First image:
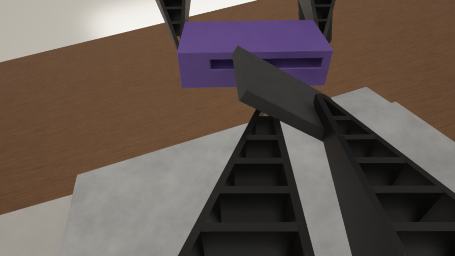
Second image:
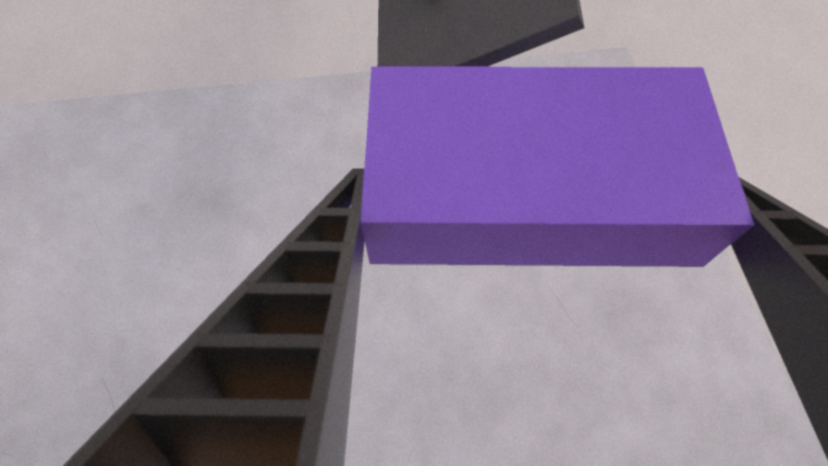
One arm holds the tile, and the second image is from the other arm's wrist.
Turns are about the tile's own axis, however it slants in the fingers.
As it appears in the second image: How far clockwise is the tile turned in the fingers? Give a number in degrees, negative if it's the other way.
-30.6
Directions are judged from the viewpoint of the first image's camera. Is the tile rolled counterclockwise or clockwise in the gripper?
clockwise
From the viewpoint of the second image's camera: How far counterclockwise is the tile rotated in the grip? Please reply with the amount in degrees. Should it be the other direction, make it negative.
+30.6
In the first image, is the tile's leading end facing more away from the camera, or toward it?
away
